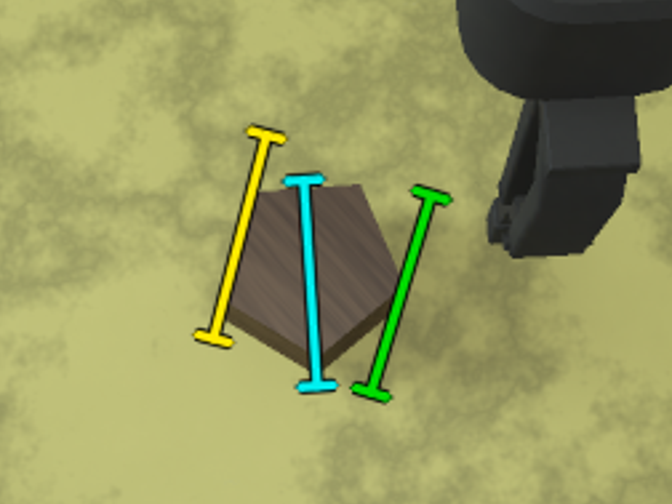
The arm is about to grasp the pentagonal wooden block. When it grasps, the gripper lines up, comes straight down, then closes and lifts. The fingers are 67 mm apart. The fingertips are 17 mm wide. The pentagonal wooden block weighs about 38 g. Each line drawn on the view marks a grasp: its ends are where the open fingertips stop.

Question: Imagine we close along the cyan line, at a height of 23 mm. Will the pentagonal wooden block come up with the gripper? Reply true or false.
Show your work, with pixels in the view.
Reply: Open fingertips: (303, 180) and (317, 386)
Way in: clear.
The fingers overlap it by 6 mm from their tips.
Width at the pads: 53 mm
Once gripped, the pads press on it head-on.
Weight: about 38 g
Center of mass: (310, 275), 2 mm horizontally from the middle of where it's gripped
The pads can hold that.
Answer: true
